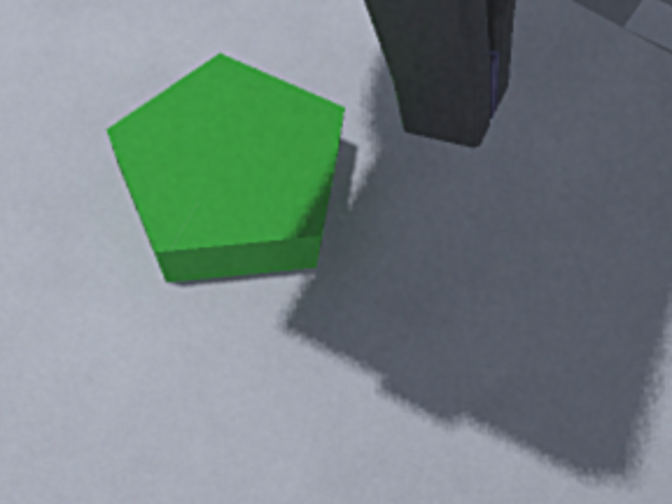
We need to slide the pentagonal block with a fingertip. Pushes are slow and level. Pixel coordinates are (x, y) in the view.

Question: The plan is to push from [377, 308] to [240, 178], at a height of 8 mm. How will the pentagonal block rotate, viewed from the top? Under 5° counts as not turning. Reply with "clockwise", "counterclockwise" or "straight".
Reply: straight
